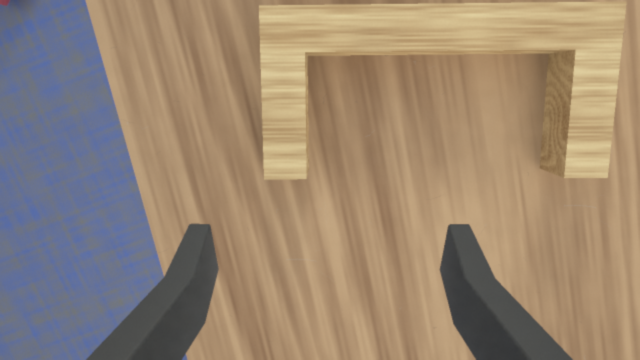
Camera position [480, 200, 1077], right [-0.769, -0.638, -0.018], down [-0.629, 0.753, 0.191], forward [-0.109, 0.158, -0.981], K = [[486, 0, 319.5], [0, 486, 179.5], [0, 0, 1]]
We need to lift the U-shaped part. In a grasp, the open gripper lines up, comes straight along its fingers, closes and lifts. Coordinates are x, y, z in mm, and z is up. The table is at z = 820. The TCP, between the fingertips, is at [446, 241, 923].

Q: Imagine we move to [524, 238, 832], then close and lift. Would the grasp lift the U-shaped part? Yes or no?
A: No

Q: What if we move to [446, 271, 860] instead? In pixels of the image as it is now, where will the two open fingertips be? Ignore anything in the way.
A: [207, 250] and [369, 250]

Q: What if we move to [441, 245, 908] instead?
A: [227, 251] and [435, 251]

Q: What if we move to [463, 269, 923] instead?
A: [123, 278] and [348, 279]

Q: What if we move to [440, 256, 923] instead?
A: [200, 289] and [425, 290]
